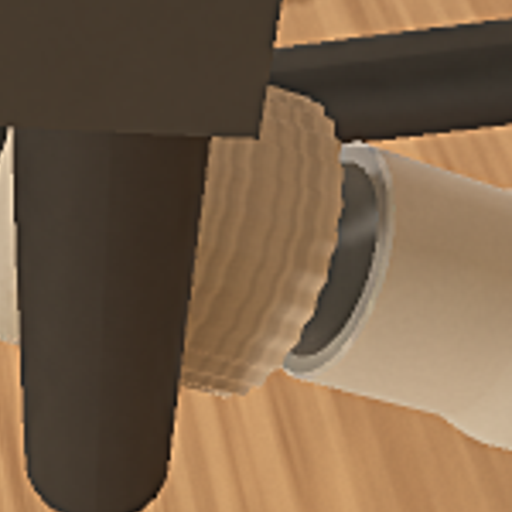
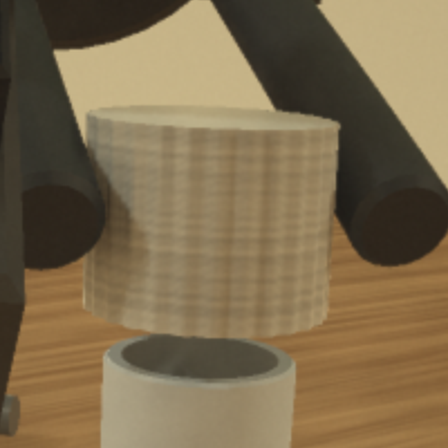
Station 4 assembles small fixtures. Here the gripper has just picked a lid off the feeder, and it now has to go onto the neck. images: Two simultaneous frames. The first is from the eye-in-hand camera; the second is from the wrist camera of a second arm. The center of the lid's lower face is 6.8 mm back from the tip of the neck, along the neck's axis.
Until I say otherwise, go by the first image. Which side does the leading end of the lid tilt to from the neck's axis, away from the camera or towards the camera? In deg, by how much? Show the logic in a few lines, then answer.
If it were straight, the lid would be seen about 65° from end-on
It's seen about 65° from end-on
Its back end leans 65 - 65 = 0°
Answer: 0°
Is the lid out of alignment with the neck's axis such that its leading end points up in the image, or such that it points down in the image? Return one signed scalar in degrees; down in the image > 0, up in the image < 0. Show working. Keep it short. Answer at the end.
Leading end at x=261, y=246
10 mm back along its center line: x=173, y=220
If it were straight, that would be at x=173, y=220
The difference has a component of 0.0 px down in the image
At about 10.13 px/mm, that's 0.0 / 10.13 = 0.0 mm
Its back end leans asin(0.0 / 10) = 0° that way
Answer: 0
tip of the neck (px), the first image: x=323, y=258
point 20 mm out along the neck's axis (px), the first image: x=148, y=207
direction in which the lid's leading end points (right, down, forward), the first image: [0.86, 0.26, 0.45]
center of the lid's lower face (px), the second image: x=205, y=306
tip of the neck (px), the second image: x=200, y=356
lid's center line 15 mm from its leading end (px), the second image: x=210, y=190
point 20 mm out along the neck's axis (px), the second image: x=207, y=203
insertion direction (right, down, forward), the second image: [-0.01, 0.95, 0.32]
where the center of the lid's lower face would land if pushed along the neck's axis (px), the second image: x=202, y=357
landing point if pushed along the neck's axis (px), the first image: x=318, y=263
